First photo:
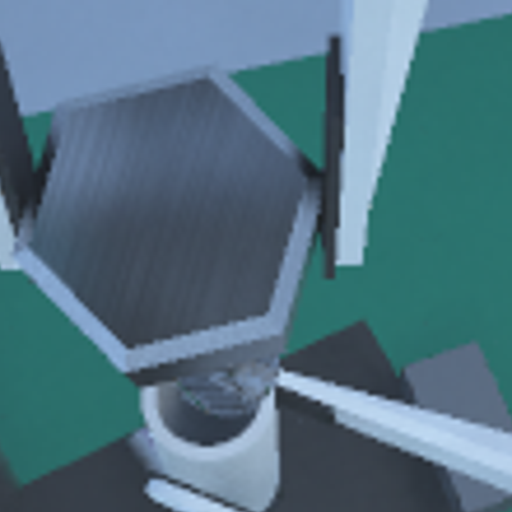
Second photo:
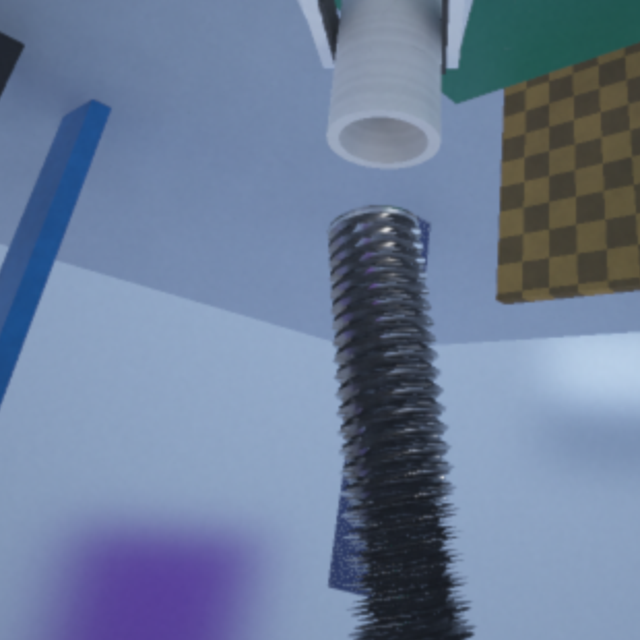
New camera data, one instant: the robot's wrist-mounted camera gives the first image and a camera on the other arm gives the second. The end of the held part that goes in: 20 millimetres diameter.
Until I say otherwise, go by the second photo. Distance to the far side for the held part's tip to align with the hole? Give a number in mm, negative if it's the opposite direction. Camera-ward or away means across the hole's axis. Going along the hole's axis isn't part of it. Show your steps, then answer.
The second photo: tip at (373, 225), hole at (383, 141)
The first photo: tip at (227, 365), hole at (207, 395)
Let g be the gap along the axis, d the offset away from the second photo's camera, and s the offset to the right in the second photo
s ≈ -1.1 mm
In the second photo it looks 17.9 mm out along the axis: 0.86 g + 0.51 d = 17.9
In the first photo it looks 4.6 mm across the axis (right is positive): -0.74 d - 0.67 s = 4.6
Solving: g = 23.9 mm, d = -5.2 mm
Final answer: 5.2

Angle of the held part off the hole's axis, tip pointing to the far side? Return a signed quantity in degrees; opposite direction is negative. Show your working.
If it were straight, the held part would be seen about 67° from end-on
It's seen about 63° from end-on
Its rear end leans 67 - 63 = 4° to the near side, so its tip points to the far side
Final answer: 4

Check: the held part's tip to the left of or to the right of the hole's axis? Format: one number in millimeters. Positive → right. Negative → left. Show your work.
Tip at (373, 225), hole at (383, 141)
Gap along the axis ≈ 23.9 mm
Pushed straight in, it lands at (379, 129)
Its miss has a component of 4.9 px left
Scale that way ≈ 4.28 px/mm
Offset = 4.9 / 4.28 = 1.1 mm
Final answer: -1.1

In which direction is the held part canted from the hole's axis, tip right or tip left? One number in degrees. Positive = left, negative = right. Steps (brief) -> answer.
Tip at (373, 225)
50 mm back along its center line: (399, 489)
If it were straight, that would be at (355, 493)
The difference has a component of 42.6 px right
At about 5.84 px/mm, that's 42.6 / 5.84 = 7.3 mm
Its rear end leans asin(7.3 / 50) = 8° that way, so its tip points left
Final answer: 8
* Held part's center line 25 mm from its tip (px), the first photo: (218, 342)
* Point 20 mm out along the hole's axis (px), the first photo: (201, 364)
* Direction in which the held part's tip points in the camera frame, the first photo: [0.01, 0.06, 1.00]
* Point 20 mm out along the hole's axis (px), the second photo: (379, 218)
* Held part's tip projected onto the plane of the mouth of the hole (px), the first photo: (232, 403)

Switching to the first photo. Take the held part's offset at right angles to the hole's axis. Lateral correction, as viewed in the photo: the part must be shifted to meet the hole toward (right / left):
Left

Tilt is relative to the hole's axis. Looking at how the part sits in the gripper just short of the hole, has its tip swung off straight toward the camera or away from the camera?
Its tip has swung 9° away from the camera.

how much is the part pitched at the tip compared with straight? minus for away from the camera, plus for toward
-9°
